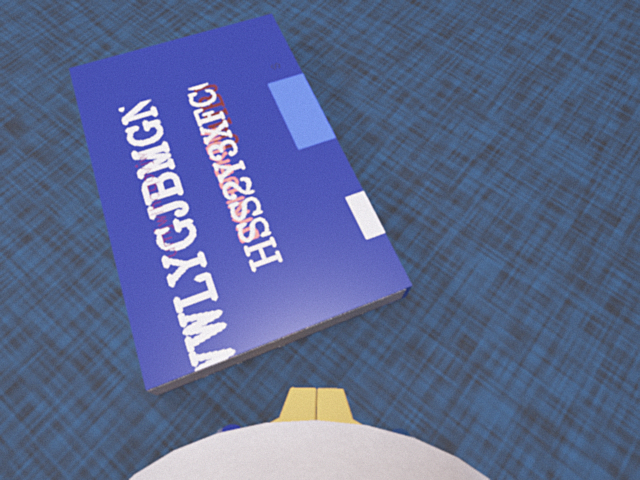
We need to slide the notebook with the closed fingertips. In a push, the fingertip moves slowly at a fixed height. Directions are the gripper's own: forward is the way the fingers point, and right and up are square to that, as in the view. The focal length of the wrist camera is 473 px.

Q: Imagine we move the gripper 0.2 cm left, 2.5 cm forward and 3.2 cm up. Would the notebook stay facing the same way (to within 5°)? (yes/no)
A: no

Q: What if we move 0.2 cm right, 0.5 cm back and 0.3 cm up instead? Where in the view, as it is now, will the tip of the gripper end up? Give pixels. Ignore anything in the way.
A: (324, 405)
